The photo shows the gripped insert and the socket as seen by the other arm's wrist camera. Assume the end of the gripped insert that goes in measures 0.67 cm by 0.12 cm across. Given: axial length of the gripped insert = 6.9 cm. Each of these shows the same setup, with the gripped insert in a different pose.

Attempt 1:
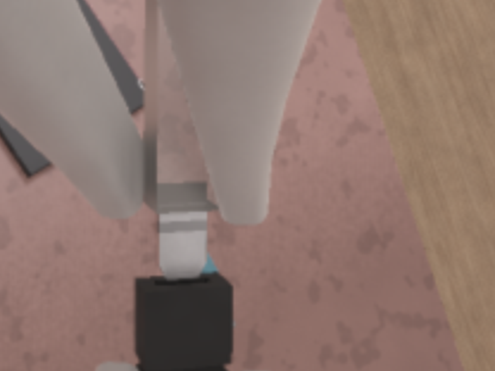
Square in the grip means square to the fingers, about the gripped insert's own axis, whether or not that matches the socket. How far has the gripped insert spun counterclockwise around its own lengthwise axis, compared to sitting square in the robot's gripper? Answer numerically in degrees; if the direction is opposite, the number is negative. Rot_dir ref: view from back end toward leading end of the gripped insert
27
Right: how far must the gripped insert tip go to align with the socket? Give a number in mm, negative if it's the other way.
0.1
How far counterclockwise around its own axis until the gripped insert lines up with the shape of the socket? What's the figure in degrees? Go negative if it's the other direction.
0
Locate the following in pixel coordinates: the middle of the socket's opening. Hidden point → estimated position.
[182, 281]

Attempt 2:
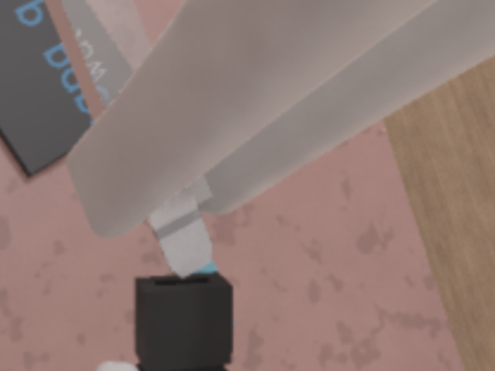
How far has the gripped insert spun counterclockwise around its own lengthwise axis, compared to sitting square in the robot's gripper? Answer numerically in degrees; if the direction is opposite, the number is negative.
-22
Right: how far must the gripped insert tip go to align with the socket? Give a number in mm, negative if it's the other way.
-1.7
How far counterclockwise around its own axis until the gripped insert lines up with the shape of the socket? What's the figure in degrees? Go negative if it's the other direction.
-7
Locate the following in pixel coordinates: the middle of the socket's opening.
[182, 281]

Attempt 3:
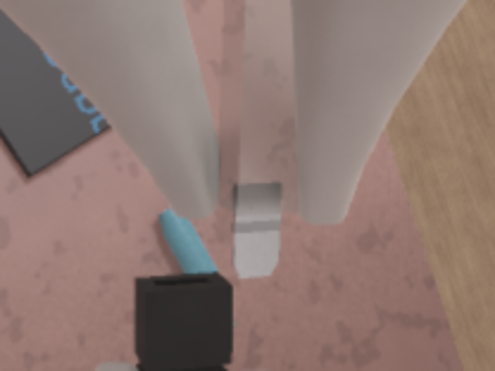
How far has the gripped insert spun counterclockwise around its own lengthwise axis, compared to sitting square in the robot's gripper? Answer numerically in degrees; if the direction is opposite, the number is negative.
28
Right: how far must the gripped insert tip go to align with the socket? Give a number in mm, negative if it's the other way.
-9.7
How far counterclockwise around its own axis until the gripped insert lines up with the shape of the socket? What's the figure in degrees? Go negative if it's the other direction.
-2
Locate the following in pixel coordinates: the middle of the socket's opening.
[182, 281]

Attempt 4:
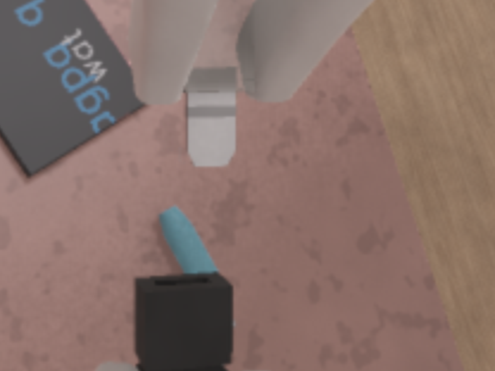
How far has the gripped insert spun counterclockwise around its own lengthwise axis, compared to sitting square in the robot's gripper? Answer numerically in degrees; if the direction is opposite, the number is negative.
0
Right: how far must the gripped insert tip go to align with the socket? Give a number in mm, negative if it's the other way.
-3.7
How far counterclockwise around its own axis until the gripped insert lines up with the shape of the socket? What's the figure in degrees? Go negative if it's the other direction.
1
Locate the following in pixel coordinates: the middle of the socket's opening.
[182, 281]

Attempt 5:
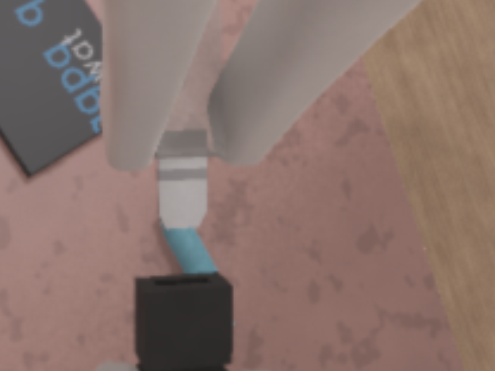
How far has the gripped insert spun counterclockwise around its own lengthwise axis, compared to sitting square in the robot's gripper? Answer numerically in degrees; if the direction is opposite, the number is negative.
0
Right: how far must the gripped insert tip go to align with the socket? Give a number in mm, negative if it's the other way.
0.1
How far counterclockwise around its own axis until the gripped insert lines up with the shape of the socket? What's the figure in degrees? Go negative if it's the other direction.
0
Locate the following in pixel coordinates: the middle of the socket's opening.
[182, 281]

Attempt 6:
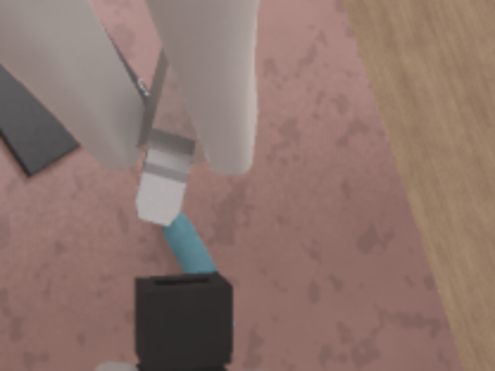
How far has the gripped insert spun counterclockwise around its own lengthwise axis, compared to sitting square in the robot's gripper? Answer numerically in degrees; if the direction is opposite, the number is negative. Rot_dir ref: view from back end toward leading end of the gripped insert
32
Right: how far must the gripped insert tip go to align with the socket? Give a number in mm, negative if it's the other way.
4.1
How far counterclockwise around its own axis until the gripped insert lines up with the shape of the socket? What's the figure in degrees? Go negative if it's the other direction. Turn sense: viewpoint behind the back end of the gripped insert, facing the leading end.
0
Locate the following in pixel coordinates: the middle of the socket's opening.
[182, 281]

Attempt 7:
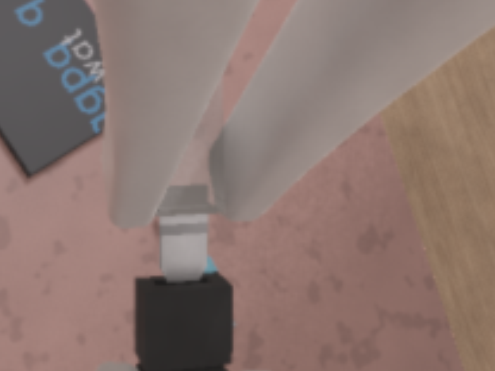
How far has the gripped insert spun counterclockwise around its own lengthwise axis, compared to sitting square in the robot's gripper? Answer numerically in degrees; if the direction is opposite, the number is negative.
0
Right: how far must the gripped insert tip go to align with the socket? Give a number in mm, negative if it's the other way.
0.0
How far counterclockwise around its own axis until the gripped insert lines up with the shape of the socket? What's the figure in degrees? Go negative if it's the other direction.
0
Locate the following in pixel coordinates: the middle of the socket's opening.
[182, 281]

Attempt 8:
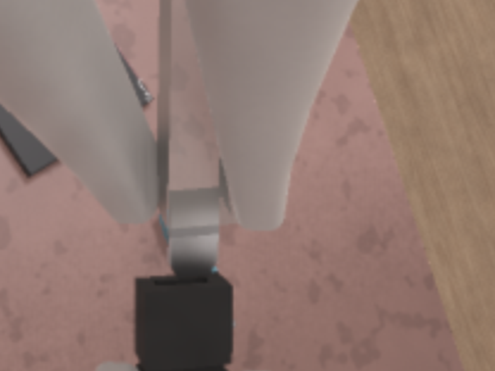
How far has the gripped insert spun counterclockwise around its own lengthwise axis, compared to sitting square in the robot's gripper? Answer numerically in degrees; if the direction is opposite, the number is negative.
23
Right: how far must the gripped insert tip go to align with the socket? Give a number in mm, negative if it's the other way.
-1.3
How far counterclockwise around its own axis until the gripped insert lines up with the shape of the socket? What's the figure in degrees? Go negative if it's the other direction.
3
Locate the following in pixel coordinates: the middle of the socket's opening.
[182, 281]
